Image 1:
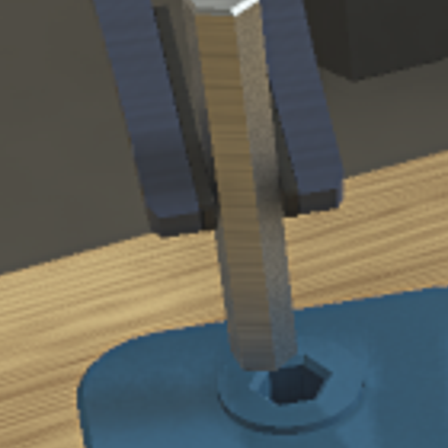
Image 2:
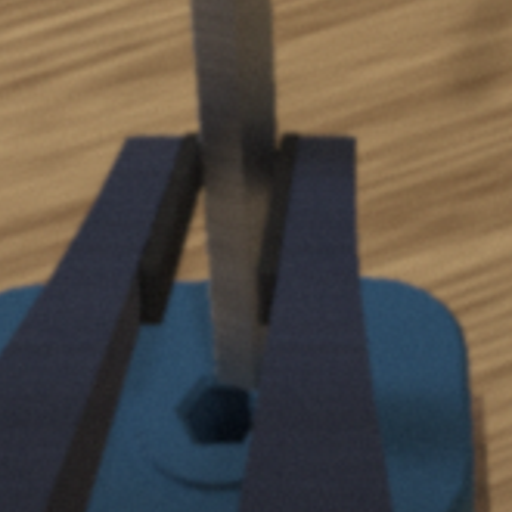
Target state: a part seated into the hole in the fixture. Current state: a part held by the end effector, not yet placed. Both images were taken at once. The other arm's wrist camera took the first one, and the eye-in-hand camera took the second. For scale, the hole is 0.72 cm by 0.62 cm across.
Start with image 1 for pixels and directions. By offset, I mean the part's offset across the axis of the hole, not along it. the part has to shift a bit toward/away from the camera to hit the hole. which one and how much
away, 1.1 mm
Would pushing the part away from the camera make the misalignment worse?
No
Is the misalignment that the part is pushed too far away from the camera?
No
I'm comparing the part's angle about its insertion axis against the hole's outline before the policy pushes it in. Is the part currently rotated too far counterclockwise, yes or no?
No.
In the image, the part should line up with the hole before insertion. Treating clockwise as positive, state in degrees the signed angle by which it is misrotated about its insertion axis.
+20°
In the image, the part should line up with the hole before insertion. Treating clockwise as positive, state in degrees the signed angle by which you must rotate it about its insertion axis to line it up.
-20°
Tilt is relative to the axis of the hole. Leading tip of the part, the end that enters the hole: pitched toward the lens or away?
Away
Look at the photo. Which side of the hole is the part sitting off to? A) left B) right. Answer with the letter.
A
